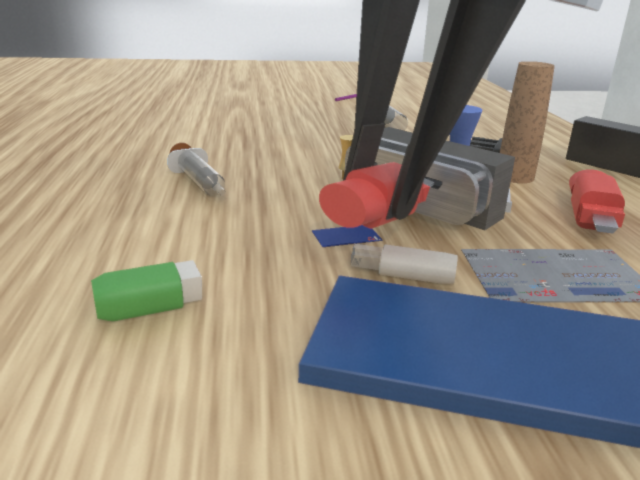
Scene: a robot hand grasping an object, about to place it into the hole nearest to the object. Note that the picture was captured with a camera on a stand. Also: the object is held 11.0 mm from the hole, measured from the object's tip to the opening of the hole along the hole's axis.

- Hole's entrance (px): (431, 183)
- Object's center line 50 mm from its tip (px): (376, 195)
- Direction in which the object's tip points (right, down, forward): [0.62, -0.21, 0.76]
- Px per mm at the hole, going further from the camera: 1.5
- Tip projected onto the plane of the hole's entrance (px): (435, 177)
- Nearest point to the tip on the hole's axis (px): (421, 187)
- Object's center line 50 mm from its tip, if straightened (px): (371, 205)

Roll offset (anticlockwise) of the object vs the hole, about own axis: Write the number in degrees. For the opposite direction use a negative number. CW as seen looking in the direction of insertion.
-8

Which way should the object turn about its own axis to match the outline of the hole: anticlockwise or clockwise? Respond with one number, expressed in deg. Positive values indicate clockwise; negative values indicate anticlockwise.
-8

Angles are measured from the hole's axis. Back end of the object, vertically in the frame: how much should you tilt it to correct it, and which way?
4°, down

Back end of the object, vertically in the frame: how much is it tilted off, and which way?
4°, up

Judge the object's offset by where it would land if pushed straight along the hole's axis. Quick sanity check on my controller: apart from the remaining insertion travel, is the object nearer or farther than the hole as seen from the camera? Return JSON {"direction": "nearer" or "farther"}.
{"direction": "nearer"}

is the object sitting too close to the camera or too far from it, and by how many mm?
too close to the camera, 4 mm

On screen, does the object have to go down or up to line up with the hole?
Down

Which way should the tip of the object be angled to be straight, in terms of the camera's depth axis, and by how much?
Toward the camera, 6°

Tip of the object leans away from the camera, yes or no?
Yes
